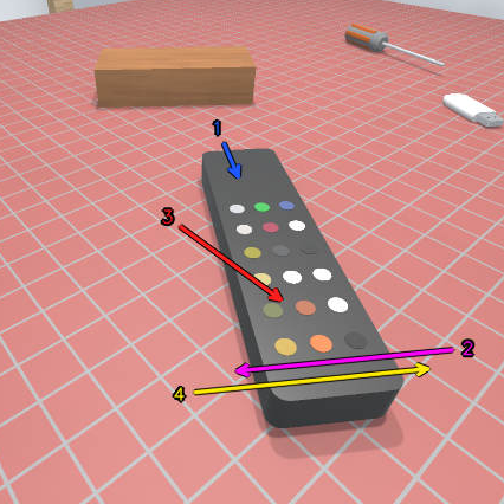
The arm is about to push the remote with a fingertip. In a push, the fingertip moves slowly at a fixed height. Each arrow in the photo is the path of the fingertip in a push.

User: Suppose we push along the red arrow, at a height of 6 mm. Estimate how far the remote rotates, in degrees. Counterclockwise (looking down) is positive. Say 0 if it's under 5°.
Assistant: 15
